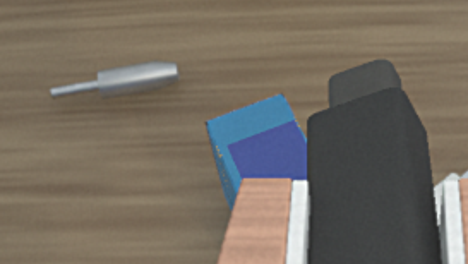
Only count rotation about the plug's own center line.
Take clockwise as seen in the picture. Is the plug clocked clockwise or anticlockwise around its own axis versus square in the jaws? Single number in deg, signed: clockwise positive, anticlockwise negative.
-22.6
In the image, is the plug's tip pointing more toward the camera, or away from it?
Away
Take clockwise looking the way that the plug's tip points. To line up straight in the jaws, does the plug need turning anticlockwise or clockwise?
Clockwise
